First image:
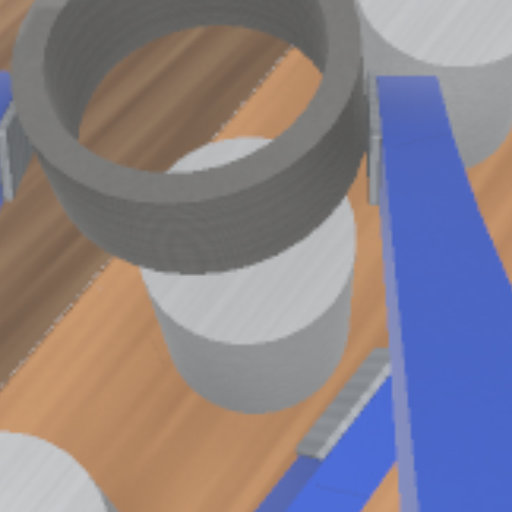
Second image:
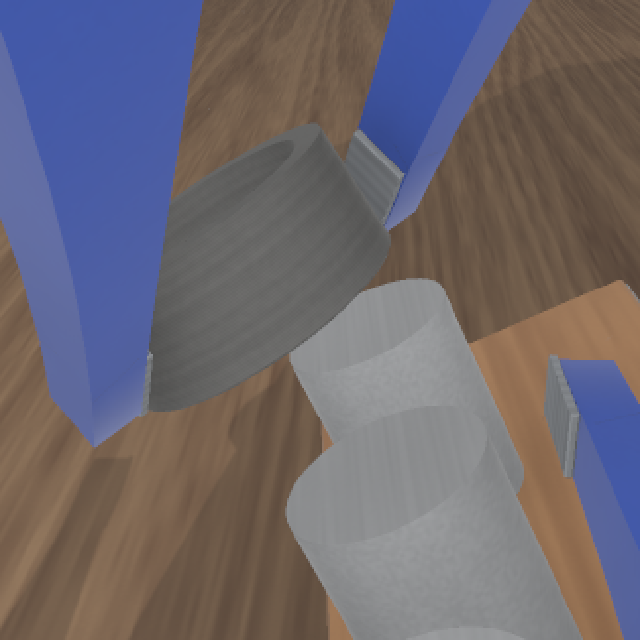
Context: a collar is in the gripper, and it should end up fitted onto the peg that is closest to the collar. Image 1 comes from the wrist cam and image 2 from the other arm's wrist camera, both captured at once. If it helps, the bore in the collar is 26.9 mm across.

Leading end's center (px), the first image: [207, 130]
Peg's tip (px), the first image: [246, 236]
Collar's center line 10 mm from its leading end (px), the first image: [192, 74]
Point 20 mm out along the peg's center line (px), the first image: [237, 168]
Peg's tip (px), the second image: [384, 470]
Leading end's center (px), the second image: [265, 317]
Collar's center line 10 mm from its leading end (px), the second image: [213, 244]
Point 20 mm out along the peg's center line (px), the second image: [311, 330]
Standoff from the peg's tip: 23.4 mm
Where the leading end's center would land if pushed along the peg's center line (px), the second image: [352, 481]
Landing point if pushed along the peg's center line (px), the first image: [221, 214]
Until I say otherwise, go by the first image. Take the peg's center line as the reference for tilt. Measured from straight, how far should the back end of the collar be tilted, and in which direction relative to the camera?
7°, toward the camera
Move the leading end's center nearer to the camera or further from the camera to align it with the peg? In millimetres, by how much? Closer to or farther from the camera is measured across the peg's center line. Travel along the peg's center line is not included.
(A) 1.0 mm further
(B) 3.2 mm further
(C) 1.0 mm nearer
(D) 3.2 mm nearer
D
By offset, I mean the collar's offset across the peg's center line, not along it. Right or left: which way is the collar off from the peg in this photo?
It's off to the left.
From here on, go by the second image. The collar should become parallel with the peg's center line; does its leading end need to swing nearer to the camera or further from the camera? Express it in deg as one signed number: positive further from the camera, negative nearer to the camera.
4
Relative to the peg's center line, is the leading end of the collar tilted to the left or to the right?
Right
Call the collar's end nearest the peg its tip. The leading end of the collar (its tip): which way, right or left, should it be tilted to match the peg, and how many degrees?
Left, 7°
